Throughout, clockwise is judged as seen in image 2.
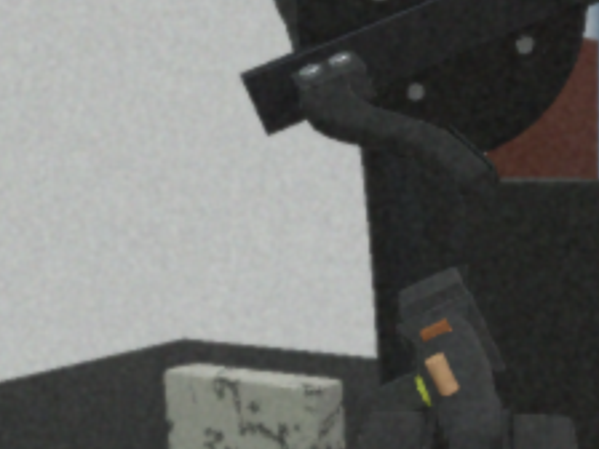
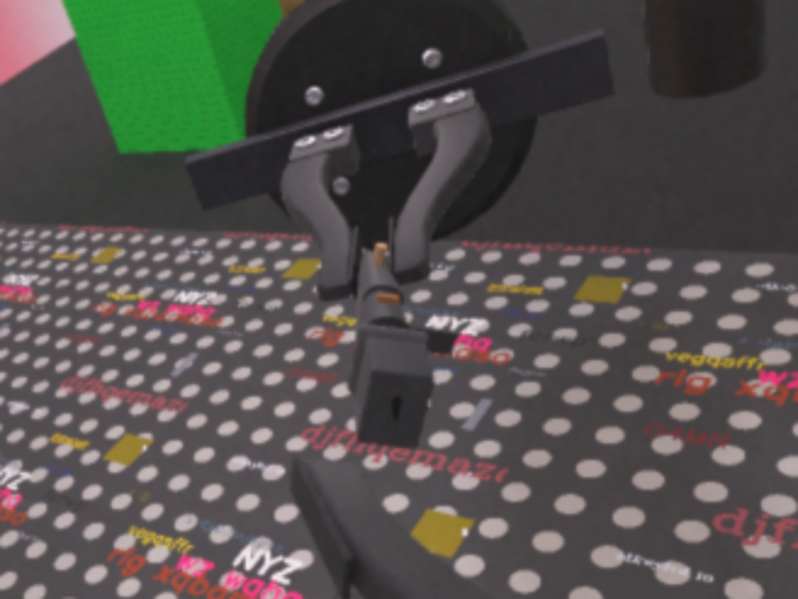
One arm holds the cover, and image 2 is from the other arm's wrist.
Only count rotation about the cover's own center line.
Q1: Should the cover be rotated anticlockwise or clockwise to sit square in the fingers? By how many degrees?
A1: Anticlockwise, 26°
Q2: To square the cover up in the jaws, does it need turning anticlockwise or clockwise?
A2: Anticlockwise
